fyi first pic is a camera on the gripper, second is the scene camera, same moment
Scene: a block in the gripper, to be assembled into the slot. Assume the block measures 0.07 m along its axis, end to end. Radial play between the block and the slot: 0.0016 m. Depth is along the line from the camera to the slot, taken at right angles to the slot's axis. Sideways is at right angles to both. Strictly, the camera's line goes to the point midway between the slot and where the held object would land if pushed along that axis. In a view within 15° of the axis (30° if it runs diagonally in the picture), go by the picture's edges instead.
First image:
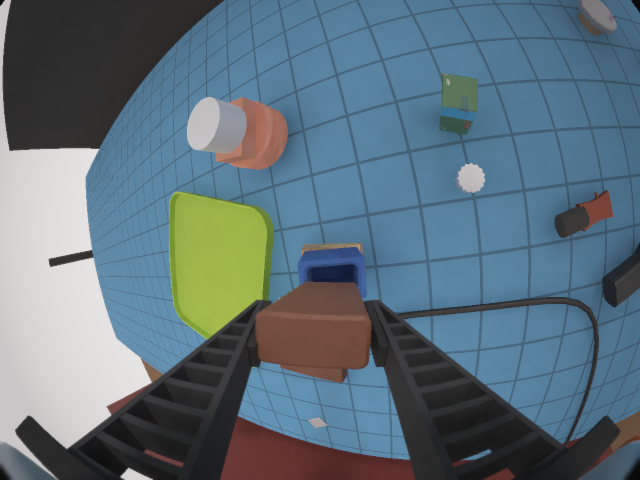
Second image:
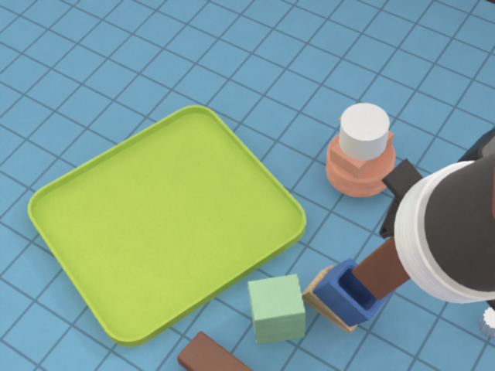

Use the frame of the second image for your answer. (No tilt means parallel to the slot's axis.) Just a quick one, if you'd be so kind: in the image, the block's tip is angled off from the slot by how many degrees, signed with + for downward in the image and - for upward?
+7°
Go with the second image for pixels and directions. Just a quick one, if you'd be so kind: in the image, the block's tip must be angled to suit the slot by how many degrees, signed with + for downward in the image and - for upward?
-7°
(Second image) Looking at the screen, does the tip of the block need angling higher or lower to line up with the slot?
Higher
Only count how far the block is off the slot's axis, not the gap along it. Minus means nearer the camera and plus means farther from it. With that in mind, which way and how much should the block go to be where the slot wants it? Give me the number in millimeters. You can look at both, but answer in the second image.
+1.6 mm
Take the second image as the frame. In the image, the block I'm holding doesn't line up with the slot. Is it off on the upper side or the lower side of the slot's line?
upper
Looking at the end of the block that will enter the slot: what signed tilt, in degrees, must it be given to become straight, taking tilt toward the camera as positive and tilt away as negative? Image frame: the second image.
-9°
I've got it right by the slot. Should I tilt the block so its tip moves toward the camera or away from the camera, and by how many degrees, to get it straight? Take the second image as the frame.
Tip away from the camera, 9°
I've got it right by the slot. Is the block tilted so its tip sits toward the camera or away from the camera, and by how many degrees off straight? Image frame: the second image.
Tip toward the camera, 9°
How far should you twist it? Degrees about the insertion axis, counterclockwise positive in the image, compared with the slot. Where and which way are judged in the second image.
+6
